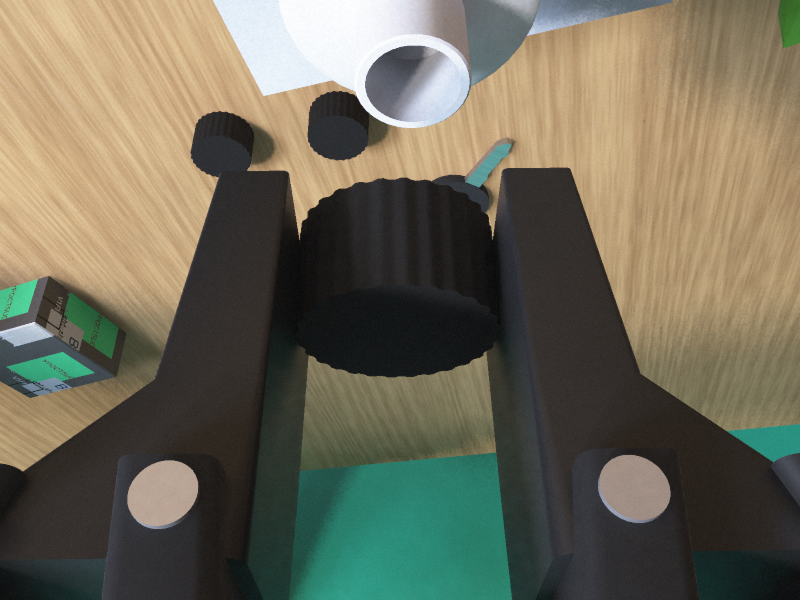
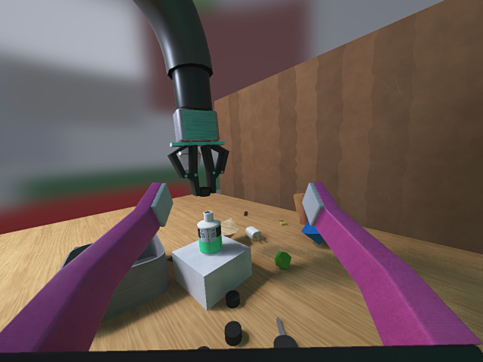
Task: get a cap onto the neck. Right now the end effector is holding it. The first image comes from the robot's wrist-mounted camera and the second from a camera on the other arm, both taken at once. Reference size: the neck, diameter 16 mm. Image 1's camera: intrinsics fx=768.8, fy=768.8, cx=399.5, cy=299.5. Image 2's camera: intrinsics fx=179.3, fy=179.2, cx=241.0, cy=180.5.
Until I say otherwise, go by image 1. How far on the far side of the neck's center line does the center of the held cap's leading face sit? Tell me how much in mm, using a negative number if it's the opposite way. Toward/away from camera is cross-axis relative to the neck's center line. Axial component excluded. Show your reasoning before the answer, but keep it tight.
Image 1: leading end at (395, 237), neck at (413, 85)
Image 2: leading end at (204, 195), neck at (208, 212)
Let g be the gap along the axis, d the offset away from image 1's camera, and s the offset to the right in image 1
s ≈ -2.6 mm
In image 1 it looks 15.8 mm out along the axis: 0.64 g + 0.77 d + 0.01 s = 15.8
In image 2 it looks 29.5 mm out along the axis: 0.95 g - 0.29 d + 0.11 s = 29.5
Solving: g = 30.0 mm, d = -4.4 mm
So: -4.4
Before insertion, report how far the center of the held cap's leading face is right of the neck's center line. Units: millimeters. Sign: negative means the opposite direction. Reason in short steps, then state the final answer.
Leading end at (395, 237), neck at (413, 85)
Gap along the axis ≈ 30.0 mm
Pushed straight on, it lands at (393, 59)
Its miss has a component of 19.2 px left
Scale that way ≈ 7.5 px/mm
Offset = 19.2 / 7.5 = 2.6 mm
So: -2.6
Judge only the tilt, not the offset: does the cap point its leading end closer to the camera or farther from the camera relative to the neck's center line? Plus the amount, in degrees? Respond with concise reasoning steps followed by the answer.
Leading end at (395, 237)
10 mm back along its center line: (397, 318)
If it were straight, that would be at (397, 313)
The difference has a component of 4.8 px farther from the camera
At about 5.38 px/mm, that's 4.8 / 5.38 = 0.9 mm
Its tail end leans asin(0.9 / 10) = 5° that way, so its leading end points closer to the camera
So: 5° closer
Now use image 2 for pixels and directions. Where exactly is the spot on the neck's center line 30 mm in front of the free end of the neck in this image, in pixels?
(206, 195)
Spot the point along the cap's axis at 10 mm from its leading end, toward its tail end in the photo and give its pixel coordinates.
(204, 189)
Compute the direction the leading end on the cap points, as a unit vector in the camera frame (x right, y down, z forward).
[0.00, 0.97, 0.23]
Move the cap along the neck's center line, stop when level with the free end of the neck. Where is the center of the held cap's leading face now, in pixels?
(205, 212)
